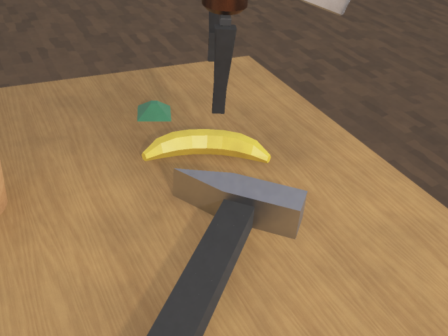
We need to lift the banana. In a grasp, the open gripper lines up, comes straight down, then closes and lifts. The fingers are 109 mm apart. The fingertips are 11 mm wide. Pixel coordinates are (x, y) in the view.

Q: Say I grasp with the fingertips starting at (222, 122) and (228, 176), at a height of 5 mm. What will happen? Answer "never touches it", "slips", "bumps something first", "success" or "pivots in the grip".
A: success
